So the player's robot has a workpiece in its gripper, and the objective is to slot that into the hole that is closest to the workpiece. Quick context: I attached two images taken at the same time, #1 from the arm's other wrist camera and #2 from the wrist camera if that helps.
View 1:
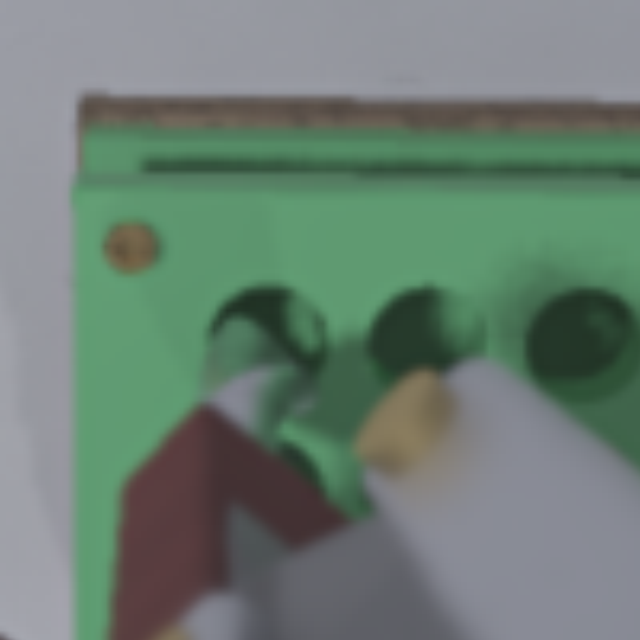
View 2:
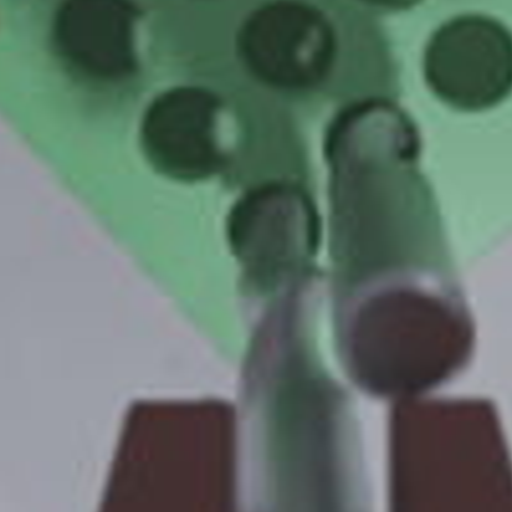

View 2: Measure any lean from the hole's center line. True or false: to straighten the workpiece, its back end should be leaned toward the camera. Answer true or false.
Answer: true
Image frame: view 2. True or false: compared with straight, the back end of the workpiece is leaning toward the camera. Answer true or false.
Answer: false
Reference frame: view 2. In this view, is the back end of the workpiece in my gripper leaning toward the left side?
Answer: No
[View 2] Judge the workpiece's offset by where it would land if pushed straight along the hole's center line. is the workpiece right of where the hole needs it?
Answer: yes
